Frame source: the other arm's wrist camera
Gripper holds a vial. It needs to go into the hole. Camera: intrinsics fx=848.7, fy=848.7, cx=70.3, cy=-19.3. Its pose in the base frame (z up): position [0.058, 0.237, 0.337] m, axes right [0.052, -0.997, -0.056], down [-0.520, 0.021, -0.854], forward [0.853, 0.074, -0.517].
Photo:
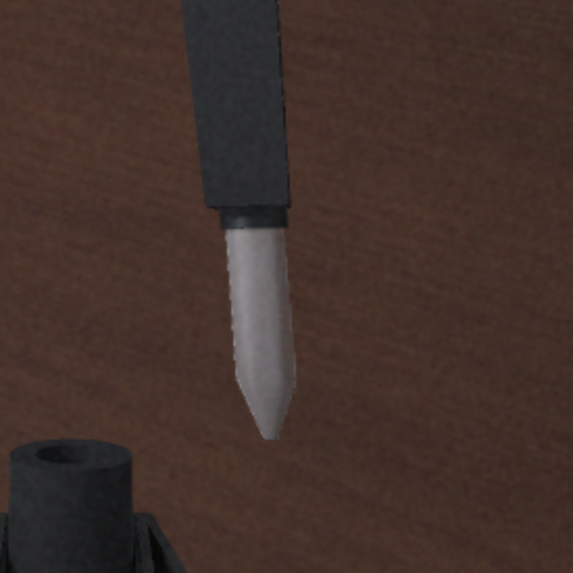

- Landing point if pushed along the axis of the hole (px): [272, 464]
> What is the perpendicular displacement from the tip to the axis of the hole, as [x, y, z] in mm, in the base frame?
[2.5, 28.0, -2.6]
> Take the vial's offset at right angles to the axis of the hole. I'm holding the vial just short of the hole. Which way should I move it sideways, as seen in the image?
Left.
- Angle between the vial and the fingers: 0 degrees
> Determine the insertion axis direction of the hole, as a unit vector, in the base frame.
[-0.73, 0.00, -0.68]
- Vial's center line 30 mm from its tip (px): [253, 213]
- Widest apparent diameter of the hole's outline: 72 px
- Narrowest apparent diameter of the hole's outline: 19 px
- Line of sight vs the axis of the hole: 77 degrees
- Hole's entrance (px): [70, 453]
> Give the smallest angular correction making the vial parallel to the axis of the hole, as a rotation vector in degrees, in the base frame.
[1, -1, -1]
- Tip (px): [270, 438]
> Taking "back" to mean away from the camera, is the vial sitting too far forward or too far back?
too far forward
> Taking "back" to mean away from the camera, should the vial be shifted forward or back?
back
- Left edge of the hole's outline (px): [35, 452]
